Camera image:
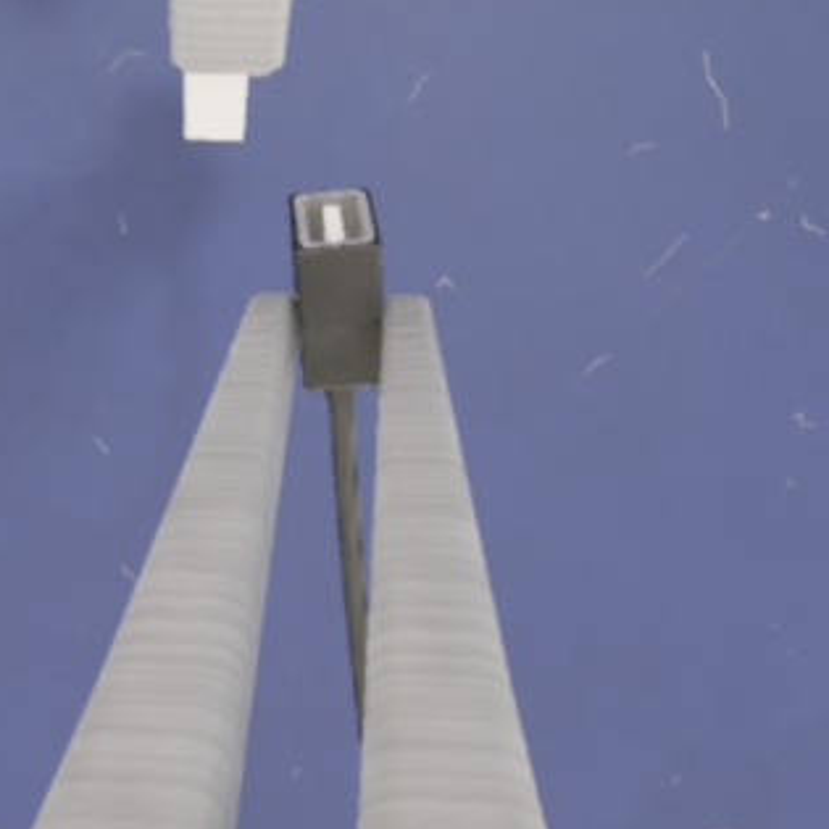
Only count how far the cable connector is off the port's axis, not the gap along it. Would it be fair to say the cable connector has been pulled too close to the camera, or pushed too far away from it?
pulled
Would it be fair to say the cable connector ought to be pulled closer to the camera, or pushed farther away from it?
pushed
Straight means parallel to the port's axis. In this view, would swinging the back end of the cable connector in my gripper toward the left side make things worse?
No
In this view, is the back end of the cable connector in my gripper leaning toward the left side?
No
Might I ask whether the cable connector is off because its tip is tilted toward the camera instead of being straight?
No
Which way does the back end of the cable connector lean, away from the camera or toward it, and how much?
Toward the camera, 8 degrees.
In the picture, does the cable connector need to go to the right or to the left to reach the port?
It needs to go to the right.
